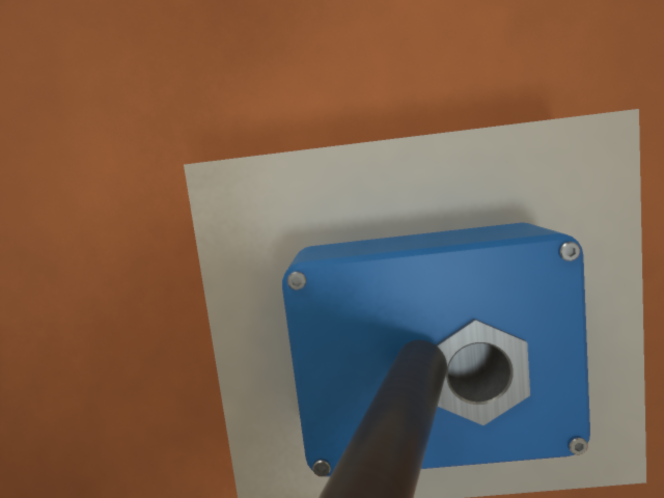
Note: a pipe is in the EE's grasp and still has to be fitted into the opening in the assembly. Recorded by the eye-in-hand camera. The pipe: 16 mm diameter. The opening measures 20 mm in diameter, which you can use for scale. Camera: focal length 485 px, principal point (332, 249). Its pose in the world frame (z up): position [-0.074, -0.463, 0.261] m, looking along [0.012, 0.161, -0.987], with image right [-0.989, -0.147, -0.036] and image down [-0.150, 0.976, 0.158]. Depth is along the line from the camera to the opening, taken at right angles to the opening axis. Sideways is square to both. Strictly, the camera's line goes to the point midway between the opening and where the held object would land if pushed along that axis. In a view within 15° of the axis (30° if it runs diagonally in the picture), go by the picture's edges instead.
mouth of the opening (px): (479, 373)
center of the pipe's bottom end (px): (421, 364)
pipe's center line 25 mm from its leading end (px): (407, 399)
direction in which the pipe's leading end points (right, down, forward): [0.32, -0.16, 0.93]
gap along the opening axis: 2 mm
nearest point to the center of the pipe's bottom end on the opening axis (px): (481, 377)
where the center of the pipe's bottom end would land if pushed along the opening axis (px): (420, 361)
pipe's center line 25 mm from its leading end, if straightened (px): (435, 400)
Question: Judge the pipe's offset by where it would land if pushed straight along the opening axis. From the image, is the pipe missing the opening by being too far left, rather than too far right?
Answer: Yes
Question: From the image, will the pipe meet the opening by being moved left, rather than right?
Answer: No
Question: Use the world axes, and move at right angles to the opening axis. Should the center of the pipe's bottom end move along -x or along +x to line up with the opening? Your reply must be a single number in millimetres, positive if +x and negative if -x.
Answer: -19
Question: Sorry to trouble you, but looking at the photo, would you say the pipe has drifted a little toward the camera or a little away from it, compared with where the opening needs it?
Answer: toward
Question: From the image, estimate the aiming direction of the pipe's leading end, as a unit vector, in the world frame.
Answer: [-0.29, -0.05, -0.96]
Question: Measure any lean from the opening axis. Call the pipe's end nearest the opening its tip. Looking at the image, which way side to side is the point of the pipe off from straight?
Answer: Right
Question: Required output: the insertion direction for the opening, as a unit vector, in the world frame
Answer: [0.00, 0.00, -1.00]
